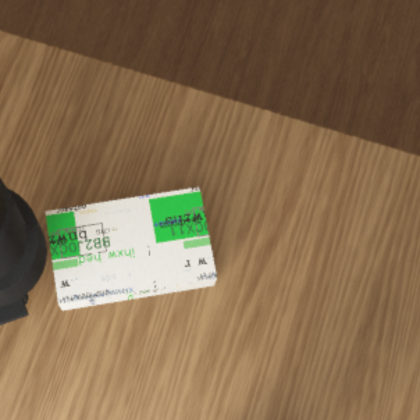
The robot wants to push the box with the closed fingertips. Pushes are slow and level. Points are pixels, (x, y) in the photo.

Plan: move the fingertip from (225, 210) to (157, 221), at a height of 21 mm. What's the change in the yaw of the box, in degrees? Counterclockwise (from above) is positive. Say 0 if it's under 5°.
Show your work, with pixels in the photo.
In the photo, it goes mostly left.
The center of mass is at (130, 248).
The push's line passes above the center of mass.
Pushing left, above the center of mass, turns it counterclockwise.
Answer: 13
